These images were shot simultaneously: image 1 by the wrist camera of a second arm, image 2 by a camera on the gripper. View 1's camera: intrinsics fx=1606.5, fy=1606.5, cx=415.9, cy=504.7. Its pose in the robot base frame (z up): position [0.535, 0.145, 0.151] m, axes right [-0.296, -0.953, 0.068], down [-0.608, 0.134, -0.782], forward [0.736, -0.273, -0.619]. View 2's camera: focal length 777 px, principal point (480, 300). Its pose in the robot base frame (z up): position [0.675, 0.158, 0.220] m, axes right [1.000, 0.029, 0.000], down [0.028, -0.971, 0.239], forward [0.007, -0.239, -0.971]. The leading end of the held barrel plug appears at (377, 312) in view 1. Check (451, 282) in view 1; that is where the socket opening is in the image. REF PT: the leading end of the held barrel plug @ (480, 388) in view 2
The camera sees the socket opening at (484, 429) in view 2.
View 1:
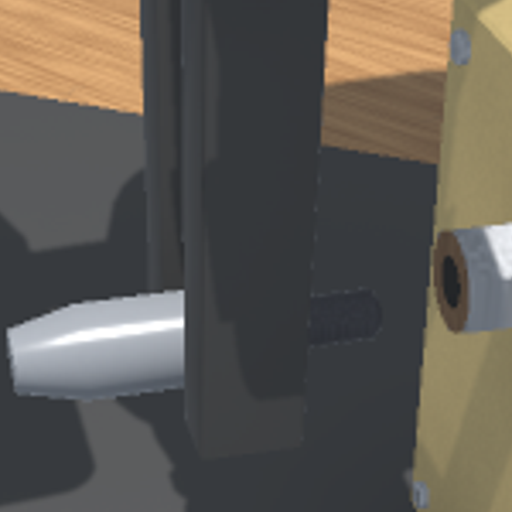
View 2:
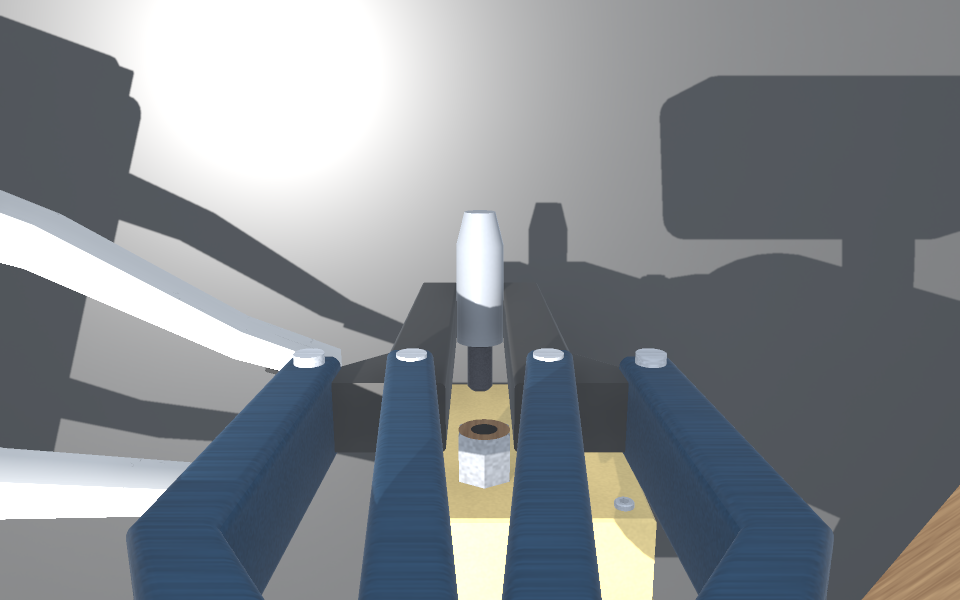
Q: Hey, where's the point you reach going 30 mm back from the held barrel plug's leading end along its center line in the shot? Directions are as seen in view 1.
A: (100, 350)
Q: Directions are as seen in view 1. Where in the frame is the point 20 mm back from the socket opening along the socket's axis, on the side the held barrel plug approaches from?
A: (273, 303)
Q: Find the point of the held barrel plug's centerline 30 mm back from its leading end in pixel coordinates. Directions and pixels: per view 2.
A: (479, 254)
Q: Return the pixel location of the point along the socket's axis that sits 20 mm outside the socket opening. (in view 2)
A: (484, 342)
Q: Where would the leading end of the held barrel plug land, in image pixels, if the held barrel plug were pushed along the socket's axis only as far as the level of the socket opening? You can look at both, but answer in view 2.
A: (480, 425)
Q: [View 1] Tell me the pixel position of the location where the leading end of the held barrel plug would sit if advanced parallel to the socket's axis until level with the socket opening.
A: (452, 303)
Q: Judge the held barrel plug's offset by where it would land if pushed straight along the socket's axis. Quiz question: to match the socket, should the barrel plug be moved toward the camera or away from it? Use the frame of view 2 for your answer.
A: Toward it
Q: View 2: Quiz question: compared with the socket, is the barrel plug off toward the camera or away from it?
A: Away from it
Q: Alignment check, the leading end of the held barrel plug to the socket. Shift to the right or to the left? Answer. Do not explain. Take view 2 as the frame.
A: Right
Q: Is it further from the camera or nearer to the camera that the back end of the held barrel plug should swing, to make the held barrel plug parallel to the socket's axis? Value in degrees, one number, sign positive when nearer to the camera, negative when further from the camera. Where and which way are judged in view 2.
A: 1
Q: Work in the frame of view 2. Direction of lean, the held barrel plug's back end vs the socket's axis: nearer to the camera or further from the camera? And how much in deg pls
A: Further, 1°
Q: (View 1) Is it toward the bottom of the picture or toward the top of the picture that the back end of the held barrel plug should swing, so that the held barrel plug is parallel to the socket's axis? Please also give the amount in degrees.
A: Up, 1°
